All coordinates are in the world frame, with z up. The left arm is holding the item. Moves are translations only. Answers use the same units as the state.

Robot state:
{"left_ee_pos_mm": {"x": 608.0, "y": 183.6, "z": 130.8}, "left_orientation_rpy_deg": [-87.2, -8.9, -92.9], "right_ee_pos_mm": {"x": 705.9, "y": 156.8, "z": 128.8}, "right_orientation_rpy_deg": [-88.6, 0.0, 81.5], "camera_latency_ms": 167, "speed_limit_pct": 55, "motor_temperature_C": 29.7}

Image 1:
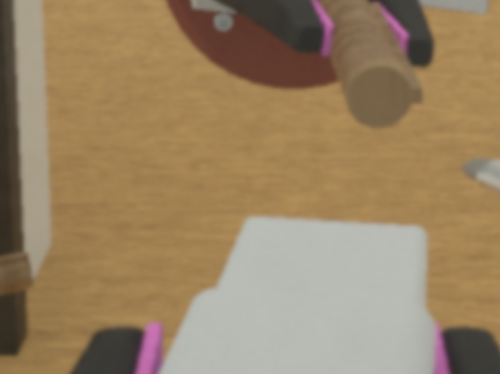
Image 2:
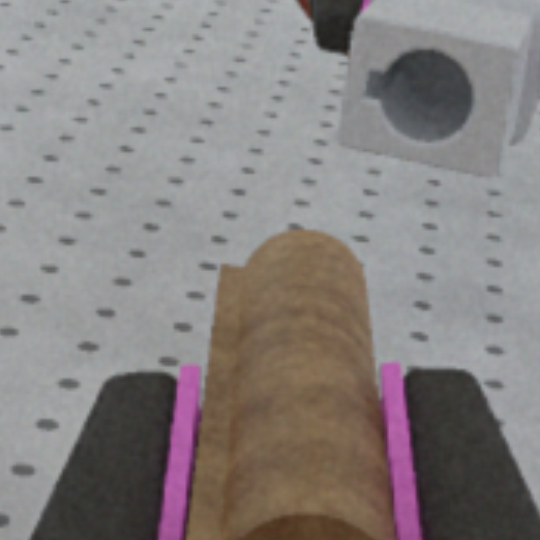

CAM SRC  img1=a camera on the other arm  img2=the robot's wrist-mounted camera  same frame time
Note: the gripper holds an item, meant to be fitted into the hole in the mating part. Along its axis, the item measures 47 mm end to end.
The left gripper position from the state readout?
{"x": 608.0, "y": 183.6, "z": 130.8}

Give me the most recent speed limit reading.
55%

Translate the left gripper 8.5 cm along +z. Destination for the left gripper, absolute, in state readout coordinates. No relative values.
{"x": 608.0, "y": 183.6, "z": 215.8}
